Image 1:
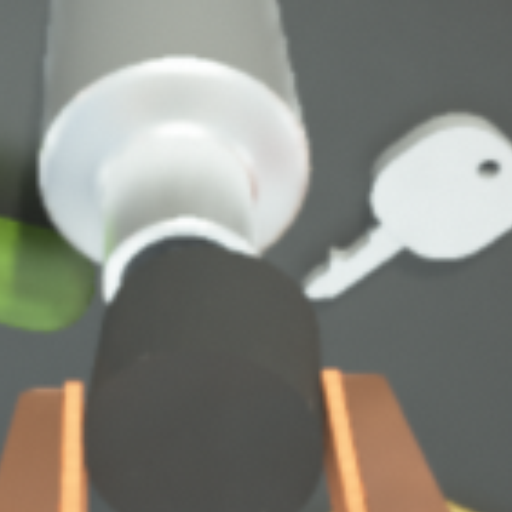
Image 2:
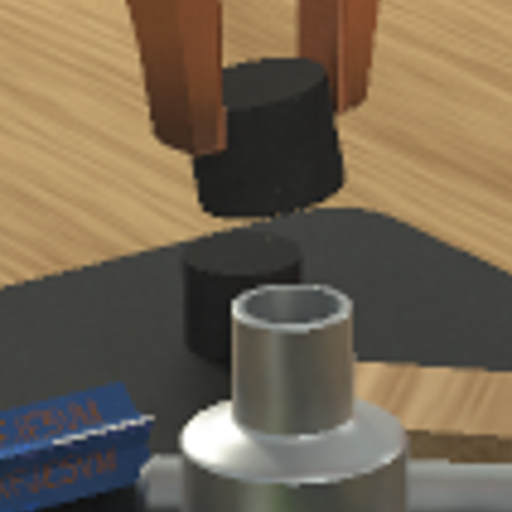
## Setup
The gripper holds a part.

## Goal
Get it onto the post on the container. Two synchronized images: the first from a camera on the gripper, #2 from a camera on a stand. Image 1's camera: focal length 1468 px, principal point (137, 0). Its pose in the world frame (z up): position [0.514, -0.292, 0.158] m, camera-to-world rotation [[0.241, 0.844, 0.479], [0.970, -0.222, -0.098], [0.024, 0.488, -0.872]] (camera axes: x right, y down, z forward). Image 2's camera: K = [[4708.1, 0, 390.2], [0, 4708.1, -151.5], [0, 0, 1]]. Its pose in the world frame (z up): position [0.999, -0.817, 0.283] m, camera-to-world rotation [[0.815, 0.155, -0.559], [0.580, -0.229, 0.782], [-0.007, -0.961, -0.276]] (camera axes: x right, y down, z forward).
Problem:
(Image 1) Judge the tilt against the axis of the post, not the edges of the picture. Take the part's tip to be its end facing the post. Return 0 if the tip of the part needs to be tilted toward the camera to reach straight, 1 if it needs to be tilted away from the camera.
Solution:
0
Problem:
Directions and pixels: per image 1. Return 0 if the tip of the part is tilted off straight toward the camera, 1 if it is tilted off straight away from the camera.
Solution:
1
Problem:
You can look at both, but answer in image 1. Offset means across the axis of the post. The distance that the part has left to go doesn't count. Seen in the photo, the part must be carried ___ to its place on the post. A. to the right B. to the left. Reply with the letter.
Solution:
B
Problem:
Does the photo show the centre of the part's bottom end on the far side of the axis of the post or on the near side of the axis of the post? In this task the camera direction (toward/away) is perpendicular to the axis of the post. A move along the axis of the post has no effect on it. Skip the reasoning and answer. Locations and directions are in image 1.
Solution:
near side
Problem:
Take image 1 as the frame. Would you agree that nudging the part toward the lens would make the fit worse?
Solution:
Yes
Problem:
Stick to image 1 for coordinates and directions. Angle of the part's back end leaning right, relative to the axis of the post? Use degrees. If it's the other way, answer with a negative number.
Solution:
-6.2
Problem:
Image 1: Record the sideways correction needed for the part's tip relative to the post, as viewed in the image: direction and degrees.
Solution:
Left, 6.2°
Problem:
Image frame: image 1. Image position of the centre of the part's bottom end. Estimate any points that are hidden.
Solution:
(210, 337)
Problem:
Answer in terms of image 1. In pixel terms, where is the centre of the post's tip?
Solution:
(183, 286)
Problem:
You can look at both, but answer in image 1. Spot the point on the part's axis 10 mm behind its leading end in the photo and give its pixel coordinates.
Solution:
(205, 402)
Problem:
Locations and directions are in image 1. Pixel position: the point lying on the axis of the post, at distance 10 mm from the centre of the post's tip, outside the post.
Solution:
(188, 349)
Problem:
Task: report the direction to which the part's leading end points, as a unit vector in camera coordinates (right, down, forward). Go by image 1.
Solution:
[0.09, -0.38, 0.92]
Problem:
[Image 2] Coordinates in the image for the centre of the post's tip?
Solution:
(292, 305)
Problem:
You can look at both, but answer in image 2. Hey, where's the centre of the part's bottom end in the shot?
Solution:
(273, 192)
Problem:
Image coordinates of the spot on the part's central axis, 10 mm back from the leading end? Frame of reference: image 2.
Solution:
(260, 127)
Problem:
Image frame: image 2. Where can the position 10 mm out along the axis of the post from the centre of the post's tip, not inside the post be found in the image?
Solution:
(291, 240)
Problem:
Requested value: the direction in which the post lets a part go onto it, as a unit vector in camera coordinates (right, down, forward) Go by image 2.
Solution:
[0.01, 0.96, 0.28]
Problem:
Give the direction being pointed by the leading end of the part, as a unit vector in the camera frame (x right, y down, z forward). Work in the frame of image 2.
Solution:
[0.17, 0.95, 0.26]
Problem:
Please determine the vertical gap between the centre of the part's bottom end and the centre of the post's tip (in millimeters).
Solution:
15.1
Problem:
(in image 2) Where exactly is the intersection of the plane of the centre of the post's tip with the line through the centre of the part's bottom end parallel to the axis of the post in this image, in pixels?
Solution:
(274, 290)
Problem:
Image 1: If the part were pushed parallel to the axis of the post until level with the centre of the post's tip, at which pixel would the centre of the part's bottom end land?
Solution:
(201, 240)
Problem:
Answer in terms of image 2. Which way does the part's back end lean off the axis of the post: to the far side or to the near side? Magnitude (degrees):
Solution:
0.8 degrees to the far side
